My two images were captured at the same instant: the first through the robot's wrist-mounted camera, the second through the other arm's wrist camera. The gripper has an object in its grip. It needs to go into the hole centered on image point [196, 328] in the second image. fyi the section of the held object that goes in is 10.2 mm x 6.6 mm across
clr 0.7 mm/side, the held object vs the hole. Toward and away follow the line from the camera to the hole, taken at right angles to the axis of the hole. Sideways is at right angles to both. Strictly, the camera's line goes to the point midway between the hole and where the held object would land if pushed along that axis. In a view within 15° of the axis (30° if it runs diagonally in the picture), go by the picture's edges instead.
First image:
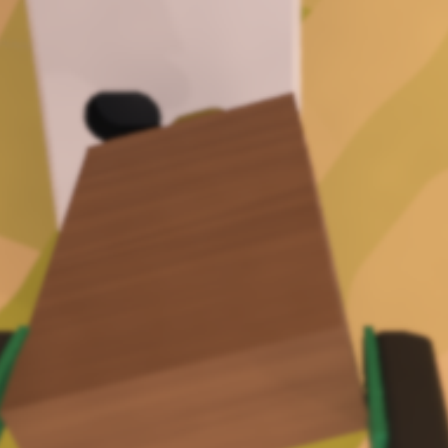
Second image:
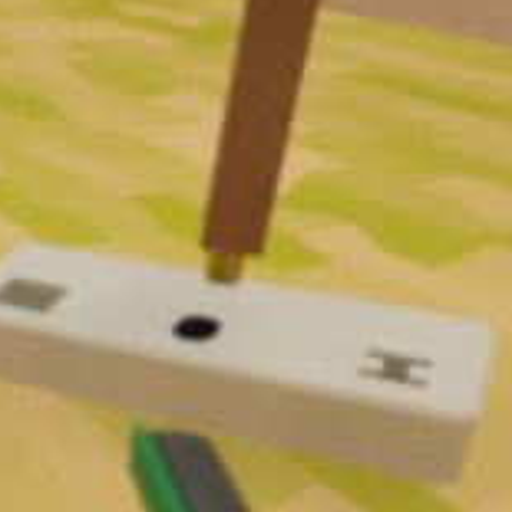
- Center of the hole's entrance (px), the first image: (122, 117)
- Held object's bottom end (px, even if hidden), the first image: (202, 131)
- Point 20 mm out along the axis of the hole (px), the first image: (95, 163)
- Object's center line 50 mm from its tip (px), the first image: (195, 309)
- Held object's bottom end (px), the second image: (222, 277)
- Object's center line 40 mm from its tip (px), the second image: (267, 56)
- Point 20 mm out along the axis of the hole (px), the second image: (210, 225)
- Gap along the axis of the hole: 5.4 mm
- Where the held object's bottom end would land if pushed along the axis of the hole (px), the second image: (218, 302)
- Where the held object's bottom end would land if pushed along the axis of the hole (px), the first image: (206, 120)
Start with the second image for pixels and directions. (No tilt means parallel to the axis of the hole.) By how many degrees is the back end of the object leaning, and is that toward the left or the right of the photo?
3°, toward the right.
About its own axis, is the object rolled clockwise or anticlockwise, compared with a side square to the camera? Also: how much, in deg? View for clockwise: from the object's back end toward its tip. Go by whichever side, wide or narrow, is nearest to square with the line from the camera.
Hard to tell from this view: probably between 12° clockwise and 16° anticlockwise. I'd look again from closer, or from another side.
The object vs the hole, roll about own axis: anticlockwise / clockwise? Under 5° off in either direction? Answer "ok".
Anticlockwise
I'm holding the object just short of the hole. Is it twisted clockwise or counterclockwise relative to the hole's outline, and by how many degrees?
Counterclockwise, 14 degrees.
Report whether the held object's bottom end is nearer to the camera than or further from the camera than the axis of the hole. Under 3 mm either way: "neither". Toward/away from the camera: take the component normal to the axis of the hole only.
Further
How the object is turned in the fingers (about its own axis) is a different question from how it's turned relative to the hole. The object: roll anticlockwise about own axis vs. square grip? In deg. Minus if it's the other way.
+14
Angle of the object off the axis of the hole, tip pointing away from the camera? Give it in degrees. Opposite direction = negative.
-4
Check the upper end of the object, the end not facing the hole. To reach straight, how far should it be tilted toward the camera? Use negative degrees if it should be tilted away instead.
4°
